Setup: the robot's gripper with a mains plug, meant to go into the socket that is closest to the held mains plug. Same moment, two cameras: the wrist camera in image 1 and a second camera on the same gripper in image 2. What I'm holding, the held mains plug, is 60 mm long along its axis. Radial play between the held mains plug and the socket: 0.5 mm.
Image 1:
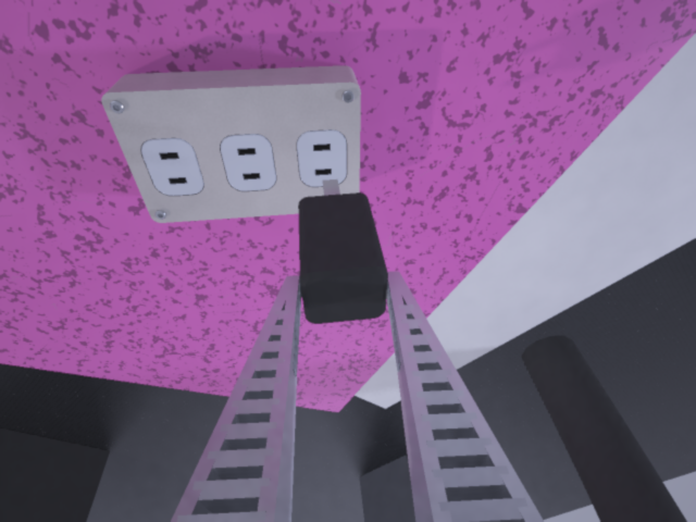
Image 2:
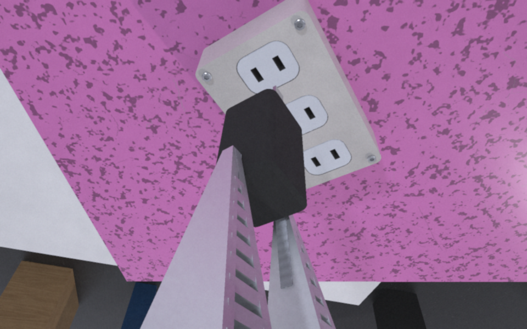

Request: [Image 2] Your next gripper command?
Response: Shift the mains plug 1.8 mm farther from the camera. Then guide it straight in.
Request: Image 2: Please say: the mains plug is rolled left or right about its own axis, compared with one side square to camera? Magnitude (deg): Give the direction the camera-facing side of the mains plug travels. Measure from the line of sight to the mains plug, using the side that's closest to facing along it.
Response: left, 34°
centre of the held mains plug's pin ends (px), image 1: [330, 194]
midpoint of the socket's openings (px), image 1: [322, 160]
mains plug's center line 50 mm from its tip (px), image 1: [342, 276]
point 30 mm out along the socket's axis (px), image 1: [326, 194]
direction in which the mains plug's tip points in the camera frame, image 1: [-0.11, -0.67, 0.74]
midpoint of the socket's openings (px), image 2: [267, 69]
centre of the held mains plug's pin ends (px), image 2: [265, 97]
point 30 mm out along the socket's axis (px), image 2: [266, 102]
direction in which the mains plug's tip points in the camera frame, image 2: [0.03, -0.68, 0.73]
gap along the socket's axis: 29.1 mm
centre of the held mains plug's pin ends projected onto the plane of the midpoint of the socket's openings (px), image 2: [267, 65]
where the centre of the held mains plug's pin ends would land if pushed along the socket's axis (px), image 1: [326, 161]
